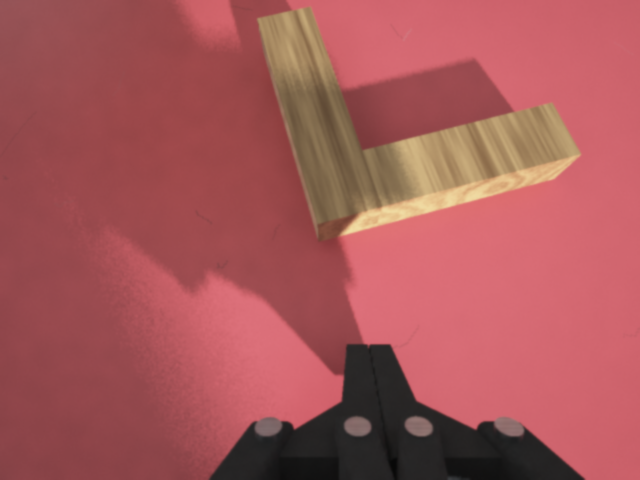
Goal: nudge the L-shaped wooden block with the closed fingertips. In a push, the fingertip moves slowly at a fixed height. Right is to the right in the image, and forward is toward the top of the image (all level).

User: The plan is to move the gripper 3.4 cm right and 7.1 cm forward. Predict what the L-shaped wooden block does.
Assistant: It slides, and turns counterclockwise by about 30° (seen from above).

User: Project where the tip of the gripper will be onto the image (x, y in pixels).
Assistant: (469, 126)

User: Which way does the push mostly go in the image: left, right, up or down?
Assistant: up
